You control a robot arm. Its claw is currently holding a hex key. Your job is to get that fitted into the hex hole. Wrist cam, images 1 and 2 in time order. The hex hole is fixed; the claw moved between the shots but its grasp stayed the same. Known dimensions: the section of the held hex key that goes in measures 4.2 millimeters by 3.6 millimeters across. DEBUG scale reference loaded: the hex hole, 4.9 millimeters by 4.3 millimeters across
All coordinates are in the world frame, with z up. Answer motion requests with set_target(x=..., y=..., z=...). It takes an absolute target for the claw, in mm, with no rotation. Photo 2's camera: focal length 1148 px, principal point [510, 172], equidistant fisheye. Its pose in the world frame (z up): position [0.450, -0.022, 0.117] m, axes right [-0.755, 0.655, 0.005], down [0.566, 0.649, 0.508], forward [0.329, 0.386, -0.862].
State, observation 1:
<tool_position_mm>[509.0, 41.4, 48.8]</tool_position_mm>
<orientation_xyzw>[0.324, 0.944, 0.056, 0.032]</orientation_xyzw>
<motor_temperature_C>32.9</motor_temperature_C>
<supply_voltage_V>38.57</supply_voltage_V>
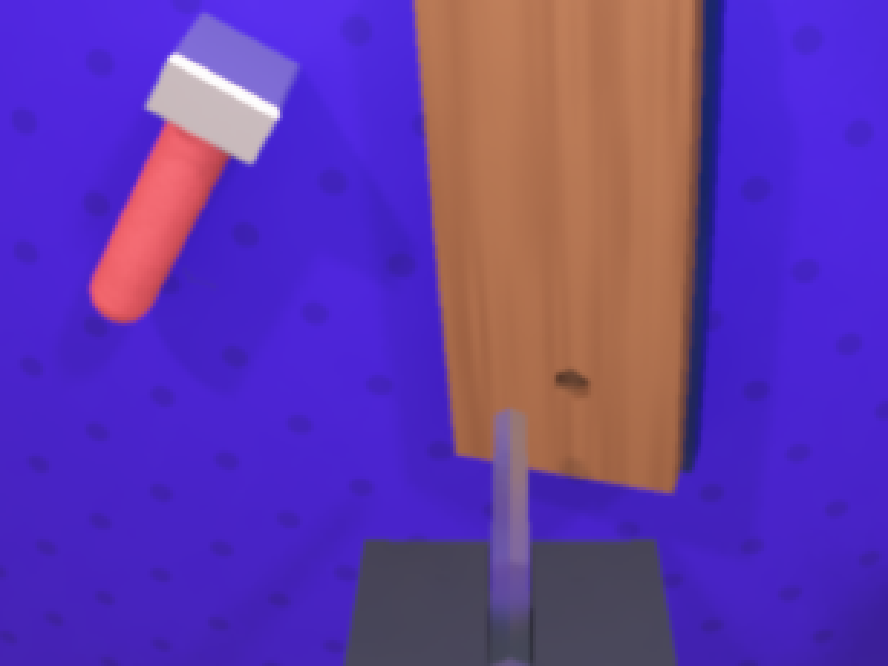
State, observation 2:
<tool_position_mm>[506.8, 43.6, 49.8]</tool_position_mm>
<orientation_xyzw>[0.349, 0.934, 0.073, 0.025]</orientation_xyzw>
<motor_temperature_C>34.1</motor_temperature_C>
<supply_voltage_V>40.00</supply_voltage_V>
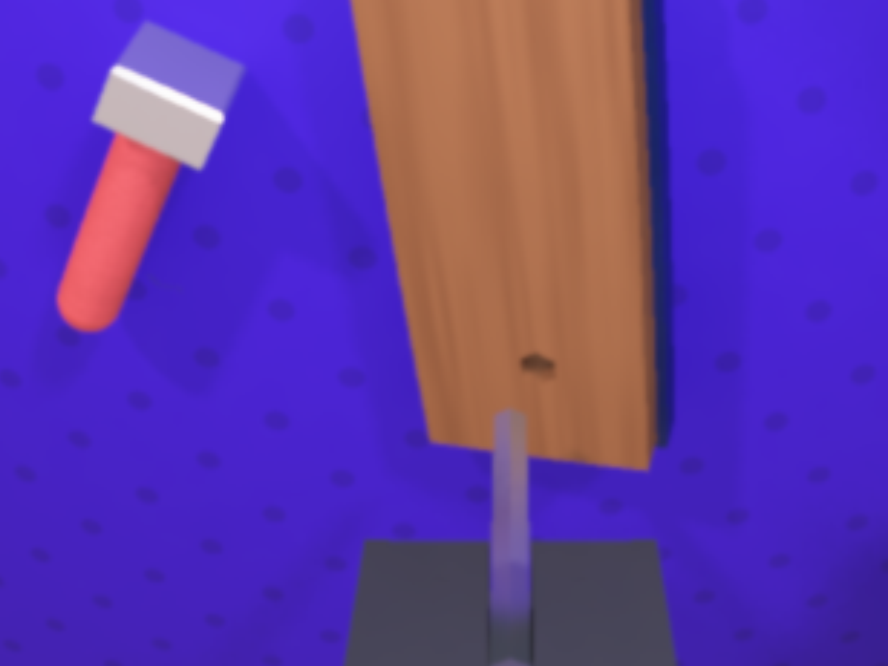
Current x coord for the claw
506.8 mm
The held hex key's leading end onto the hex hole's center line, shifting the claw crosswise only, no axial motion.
set_target(x=505.5, y=43.4, z=50.1)
